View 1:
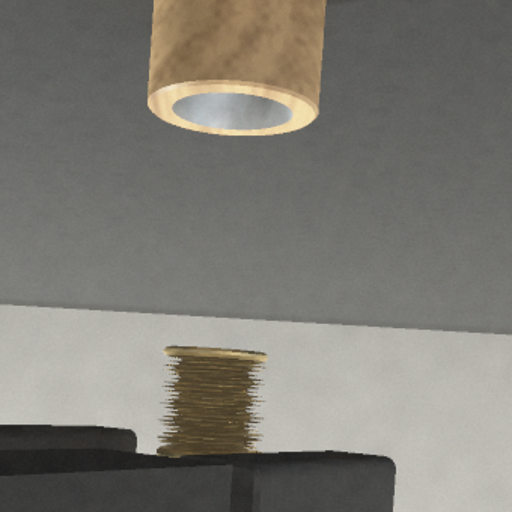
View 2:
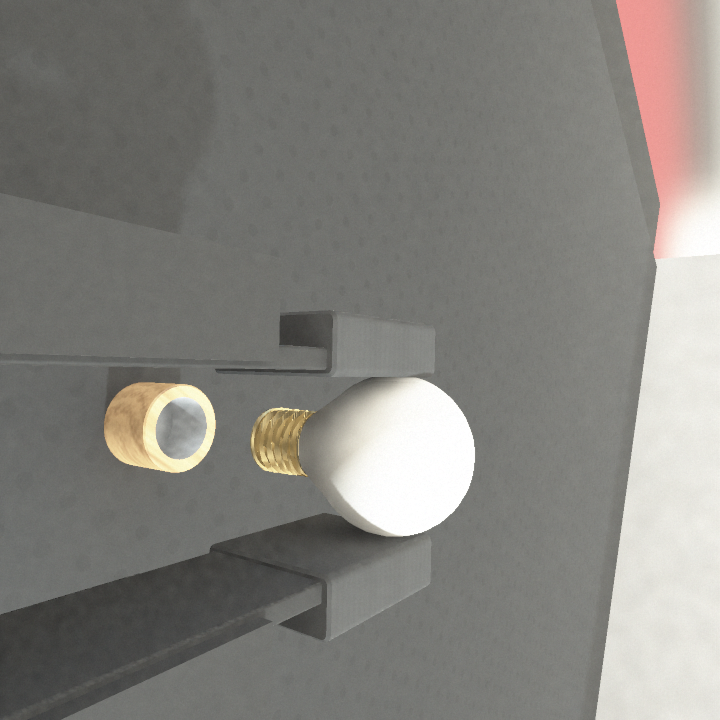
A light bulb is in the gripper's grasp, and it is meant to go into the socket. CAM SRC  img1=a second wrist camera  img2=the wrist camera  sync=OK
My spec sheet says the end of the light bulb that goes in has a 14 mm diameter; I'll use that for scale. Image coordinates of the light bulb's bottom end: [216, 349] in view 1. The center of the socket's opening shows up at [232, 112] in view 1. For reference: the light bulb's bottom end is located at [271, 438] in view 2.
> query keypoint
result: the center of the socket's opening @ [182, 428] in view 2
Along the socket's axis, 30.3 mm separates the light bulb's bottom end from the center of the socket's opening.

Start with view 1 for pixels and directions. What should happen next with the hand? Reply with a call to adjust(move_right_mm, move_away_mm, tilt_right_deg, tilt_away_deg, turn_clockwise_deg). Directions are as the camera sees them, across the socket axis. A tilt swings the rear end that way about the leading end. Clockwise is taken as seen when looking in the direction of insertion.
adjust(0.0, -0.1, 0, 0, 0)
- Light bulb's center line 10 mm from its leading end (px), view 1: [210, 427]
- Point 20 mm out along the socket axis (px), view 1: [221, 269]
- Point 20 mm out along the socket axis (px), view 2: [238, 434]
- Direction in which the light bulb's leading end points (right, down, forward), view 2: [-0.81, -0.01, 0.58]
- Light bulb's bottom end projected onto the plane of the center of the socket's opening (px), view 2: [182, 428]
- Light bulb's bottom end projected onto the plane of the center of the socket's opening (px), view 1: [232, 112]
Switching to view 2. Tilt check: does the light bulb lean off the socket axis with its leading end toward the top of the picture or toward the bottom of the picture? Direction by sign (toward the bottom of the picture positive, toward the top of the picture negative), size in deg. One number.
-0.2
